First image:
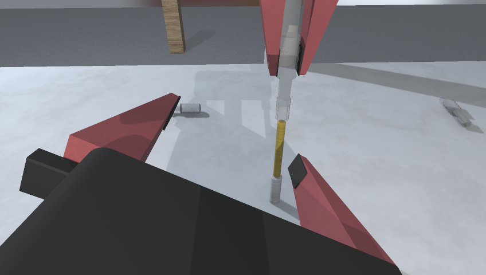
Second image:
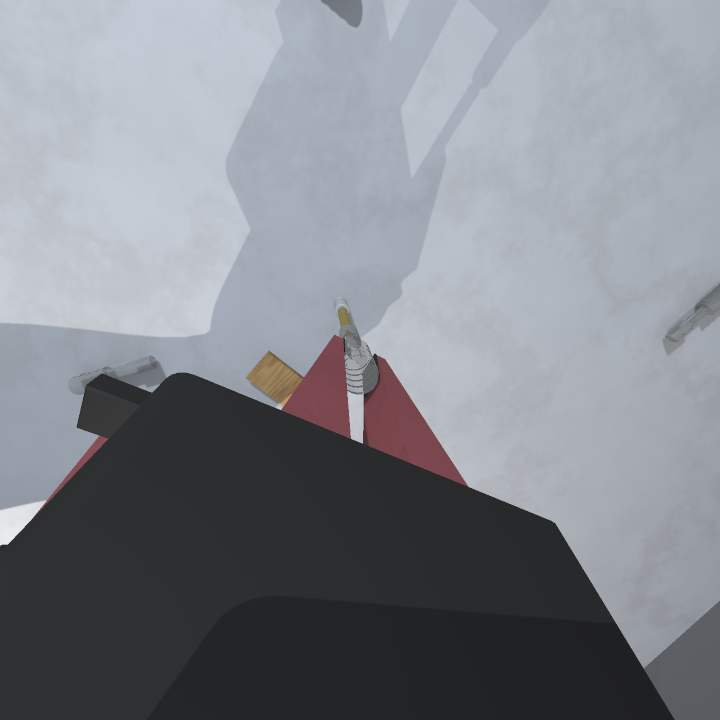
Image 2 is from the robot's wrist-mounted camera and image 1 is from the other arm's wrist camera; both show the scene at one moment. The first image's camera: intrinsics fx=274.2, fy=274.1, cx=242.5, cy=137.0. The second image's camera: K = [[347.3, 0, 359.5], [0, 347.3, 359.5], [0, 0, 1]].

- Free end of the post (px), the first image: [281, 121]
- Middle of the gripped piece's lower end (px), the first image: [281, 118]
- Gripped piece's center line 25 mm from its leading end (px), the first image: [284, 92]
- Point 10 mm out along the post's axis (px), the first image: [282, 111]
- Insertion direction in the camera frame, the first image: [0.01, 0.81, 0.59]
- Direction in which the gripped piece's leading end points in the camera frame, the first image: [0.01, 0.81, 0.59]
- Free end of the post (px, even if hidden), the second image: [347, 332]
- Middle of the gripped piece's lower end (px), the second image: [348, 333]
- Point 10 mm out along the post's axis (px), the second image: [349, 336]
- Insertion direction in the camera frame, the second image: [-0.10, -0.33, 0.94]
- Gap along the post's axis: 2.7 mm
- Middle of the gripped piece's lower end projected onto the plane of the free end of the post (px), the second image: [348, 332]
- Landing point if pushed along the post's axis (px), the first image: [281, 121]
